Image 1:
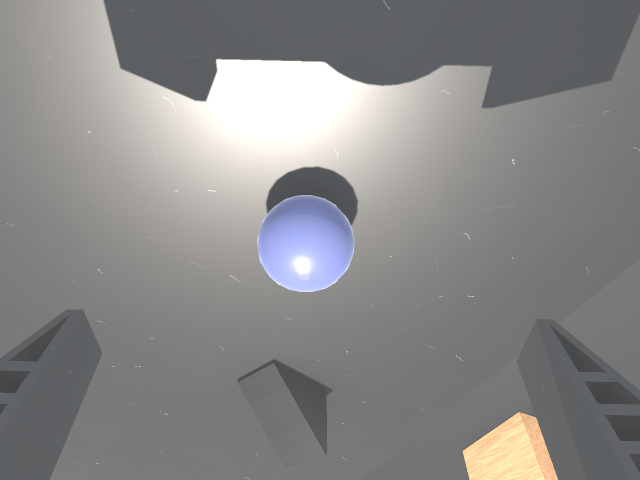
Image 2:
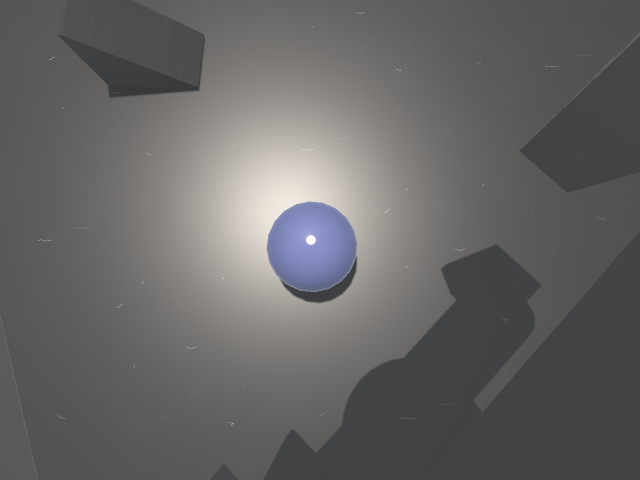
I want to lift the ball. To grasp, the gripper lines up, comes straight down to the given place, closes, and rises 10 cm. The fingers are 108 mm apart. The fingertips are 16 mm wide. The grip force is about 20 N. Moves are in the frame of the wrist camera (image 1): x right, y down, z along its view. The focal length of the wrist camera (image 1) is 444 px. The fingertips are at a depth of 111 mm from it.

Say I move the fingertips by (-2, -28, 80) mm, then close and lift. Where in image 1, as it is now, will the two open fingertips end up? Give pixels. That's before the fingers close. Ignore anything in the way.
(183, 228) and (434, 234)

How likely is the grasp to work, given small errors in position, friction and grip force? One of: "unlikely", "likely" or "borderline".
likely

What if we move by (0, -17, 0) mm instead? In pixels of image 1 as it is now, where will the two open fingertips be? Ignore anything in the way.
(93, 264) and (525, 273)

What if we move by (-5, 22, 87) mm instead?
(182, 341) and (424, 345)

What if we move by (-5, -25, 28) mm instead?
(123, 232) and (468, 239)

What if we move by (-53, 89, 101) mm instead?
(90, 474) and (316, 478)

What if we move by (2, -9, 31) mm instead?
(147, 284) and (486, 291)
